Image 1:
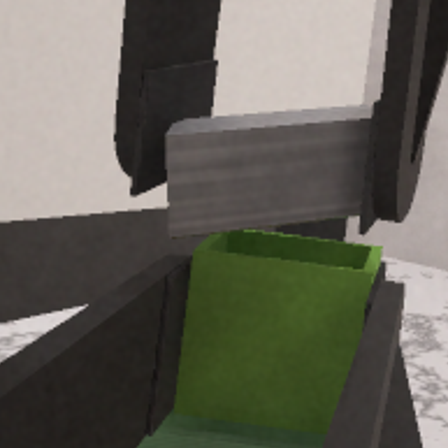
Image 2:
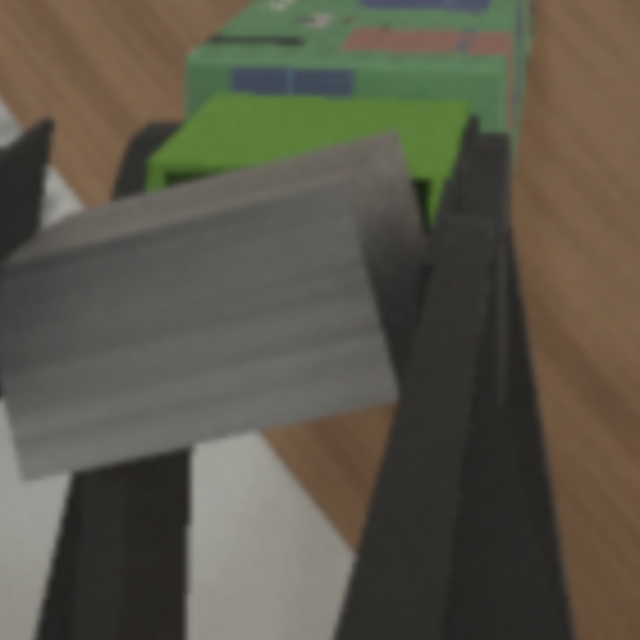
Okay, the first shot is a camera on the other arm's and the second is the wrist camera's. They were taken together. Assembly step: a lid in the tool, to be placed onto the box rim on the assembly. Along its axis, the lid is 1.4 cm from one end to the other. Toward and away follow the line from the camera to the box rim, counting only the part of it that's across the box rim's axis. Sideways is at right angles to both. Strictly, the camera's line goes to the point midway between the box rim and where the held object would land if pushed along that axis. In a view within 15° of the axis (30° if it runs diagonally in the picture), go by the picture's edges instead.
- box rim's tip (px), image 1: (292, 248)
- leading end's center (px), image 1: (280, 211)
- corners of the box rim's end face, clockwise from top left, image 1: (193, 249), (220, 225), (382, 246), (373, 273)
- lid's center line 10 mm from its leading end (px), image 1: (277, 142)
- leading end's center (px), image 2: (253, 263)
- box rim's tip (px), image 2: (296, 234)
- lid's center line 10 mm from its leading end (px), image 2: (201, 314)
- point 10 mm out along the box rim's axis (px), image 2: (270, 280)
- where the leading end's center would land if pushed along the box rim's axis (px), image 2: (268, 240)
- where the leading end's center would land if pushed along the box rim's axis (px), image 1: (275, 247)

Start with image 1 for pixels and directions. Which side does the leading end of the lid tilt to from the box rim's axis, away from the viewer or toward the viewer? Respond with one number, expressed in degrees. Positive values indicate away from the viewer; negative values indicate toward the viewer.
-2

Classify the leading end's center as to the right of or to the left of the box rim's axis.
left

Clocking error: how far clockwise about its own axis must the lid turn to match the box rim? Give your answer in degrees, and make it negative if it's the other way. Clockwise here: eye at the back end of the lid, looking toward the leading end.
18

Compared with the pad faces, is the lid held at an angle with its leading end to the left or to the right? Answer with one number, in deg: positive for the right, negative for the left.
9

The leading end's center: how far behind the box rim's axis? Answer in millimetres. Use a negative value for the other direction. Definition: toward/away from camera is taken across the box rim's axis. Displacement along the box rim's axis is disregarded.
0

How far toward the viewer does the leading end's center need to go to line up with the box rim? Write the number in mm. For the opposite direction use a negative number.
0

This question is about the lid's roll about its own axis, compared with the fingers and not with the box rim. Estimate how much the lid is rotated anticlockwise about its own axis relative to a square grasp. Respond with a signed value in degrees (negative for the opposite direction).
24
